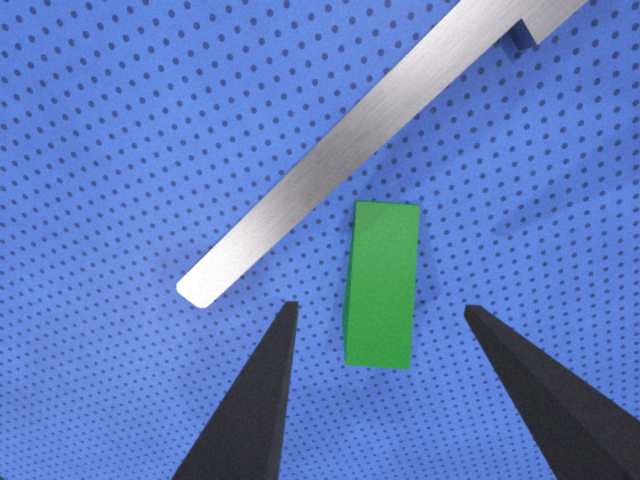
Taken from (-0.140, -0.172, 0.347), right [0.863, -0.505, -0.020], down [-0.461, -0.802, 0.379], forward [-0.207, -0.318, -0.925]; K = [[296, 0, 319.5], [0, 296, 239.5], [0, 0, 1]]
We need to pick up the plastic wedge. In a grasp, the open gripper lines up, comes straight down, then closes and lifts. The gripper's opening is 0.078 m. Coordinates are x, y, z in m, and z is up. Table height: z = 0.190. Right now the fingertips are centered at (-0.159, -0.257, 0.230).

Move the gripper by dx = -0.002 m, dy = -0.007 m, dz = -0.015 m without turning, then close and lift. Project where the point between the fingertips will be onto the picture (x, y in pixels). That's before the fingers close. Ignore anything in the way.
(378, 301)

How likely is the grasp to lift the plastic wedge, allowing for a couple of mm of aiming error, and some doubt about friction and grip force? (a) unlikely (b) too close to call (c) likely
b
